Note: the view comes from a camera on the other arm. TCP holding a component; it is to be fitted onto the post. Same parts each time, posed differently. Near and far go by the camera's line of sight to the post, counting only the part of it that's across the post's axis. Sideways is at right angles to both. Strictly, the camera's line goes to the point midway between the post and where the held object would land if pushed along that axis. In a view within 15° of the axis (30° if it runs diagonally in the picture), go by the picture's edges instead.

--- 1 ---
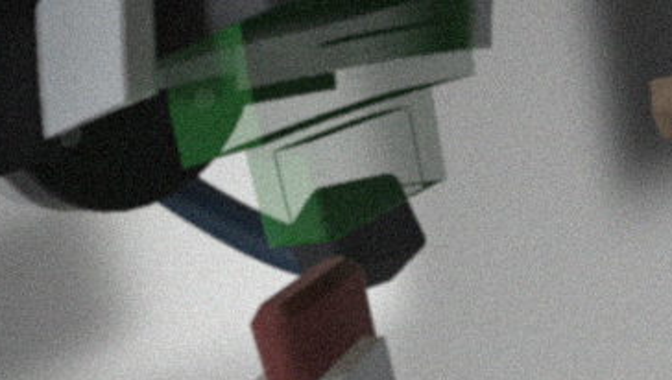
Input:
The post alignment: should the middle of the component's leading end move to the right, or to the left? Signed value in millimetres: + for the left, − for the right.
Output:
+9.6
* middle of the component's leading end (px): (362, 210)
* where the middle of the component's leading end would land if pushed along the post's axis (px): (370, 256)

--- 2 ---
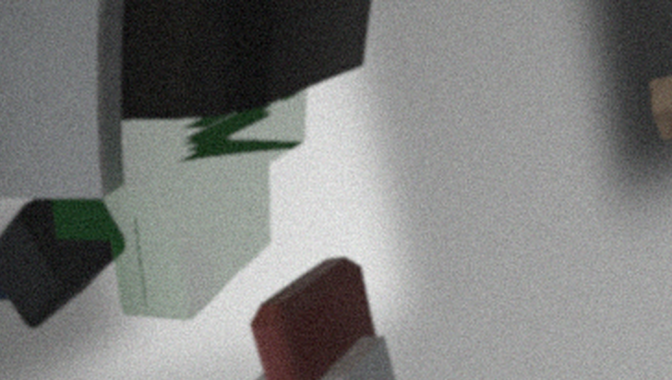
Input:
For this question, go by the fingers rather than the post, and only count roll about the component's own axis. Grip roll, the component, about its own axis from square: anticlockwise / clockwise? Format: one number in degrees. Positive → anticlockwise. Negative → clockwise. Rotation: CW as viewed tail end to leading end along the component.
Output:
0
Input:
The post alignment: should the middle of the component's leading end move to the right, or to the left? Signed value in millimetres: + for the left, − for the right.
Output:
-14.4
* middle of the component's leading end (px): (200, 275)
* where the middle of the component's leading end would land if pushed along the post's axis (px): (206, 294)

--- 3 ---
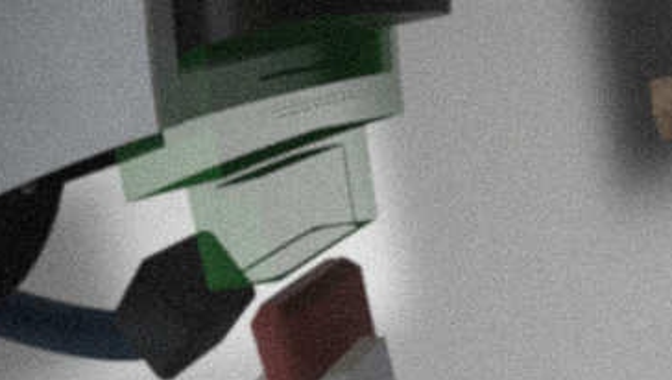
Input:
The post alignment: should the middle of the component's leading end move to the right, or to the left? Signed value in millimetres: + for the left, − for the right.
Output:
0.0
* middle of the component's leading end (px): (298, 250)
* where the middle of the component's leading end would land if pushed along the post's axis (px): (305, 279)
